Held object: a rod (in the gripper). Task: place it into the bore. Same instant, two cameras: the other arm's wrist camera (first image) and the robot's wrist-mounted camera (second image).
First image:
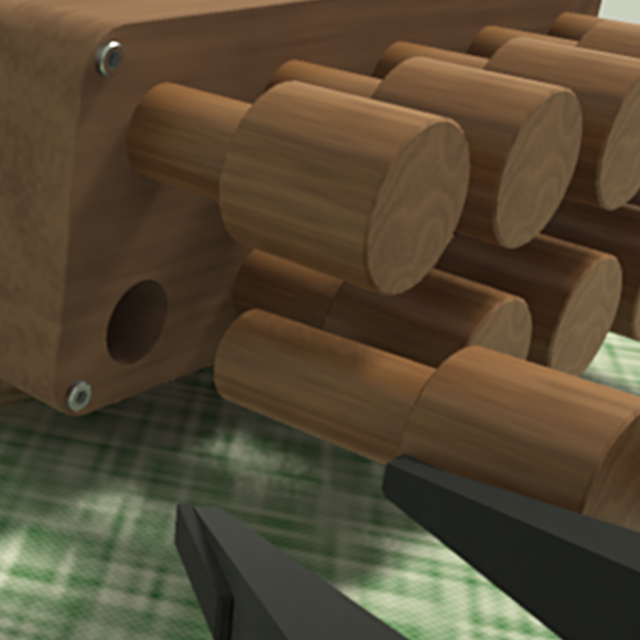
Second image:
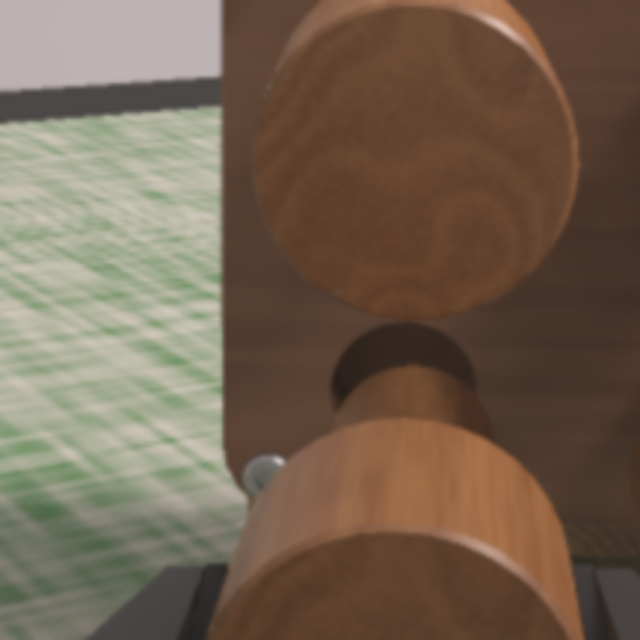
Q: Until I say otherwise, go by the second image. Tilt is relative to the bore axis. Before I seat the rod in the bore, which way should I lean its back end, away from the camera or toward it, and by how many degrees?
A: Away from the camera, by 4 degrees.

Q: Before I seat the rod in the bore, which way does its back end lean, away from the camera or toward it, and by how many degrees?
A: Toward the camera, by 4 degrees.

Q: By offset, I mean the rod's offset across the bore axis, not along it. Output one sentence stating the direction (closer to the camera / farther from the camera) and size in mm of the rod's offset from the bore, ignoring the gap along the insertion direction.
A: The rod is 2 mm closer to the camera.

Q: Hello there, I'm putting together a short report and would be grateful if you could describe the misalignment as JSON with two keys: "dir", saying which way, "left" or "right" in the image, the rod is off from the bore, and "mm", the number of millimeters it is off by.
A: {"dir": "right", "mm": 1}

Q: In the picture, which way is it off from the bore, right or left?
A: right

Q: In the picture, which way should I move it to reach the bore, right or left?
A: left
